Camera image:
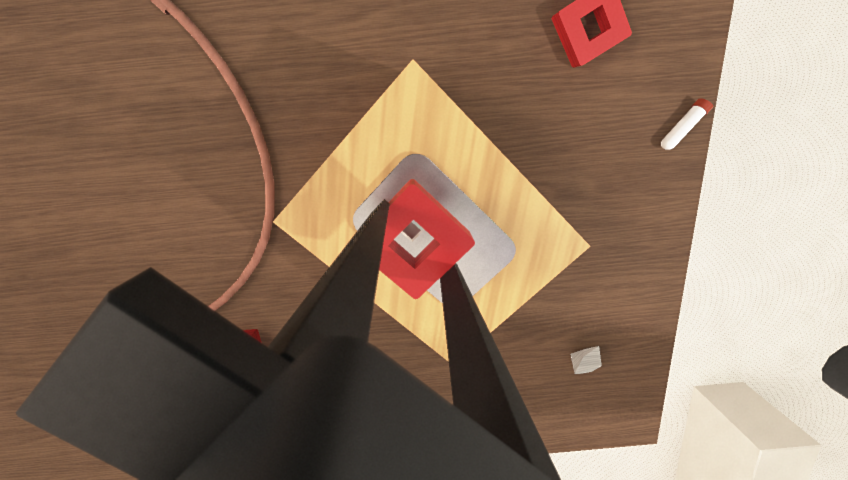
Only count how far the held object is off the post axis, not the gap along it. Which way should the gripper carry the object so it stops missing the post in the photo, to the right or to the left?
It should carry it to the left.
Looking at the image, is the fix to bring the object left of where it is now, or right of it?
The fix is to bring it left.
